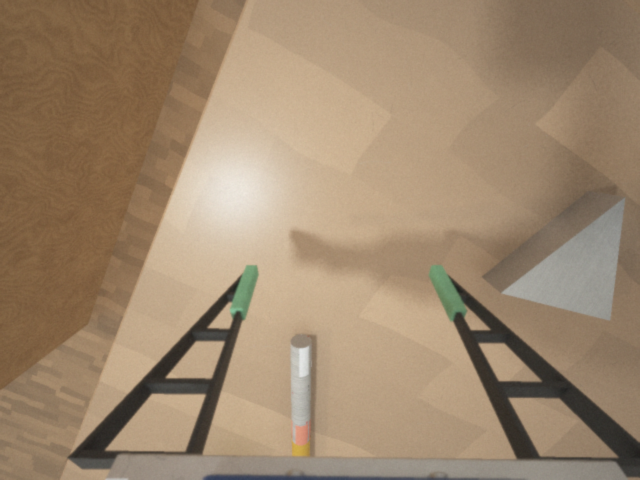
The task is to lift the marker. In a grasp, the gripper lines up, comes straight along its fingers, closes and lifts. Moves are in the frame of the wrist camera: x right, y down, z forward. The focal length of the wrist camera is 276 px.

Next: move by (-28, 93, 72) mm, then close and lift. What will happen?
It's held firmly, and lifts cleanly.

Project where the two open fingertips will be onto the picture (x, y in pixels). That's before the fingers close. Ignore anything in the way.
(243, 377) and (358, 378)

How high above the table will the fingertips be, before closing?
9 mm

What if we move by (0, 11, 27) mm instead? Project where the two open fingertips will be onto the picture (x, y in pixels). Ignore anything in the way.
(267, 282) and (412, 283)

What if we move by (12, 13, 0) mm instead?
(281, 294) and (452, 294)
